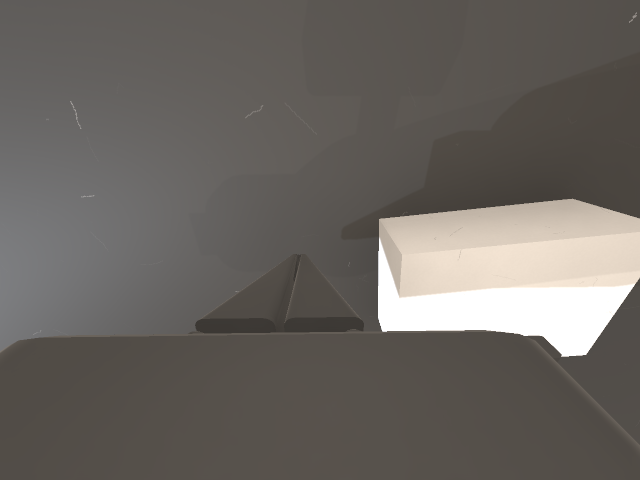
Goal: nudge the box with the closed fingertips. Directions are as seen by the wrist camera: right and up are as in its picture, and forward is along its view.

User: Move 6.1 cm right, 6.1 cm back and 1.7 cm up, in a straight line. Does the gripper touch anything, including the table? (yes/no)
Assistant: no

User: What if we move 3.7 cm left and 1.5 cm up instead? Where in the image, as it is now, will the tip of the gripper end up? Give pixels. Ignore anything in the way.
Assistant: [224, 229]
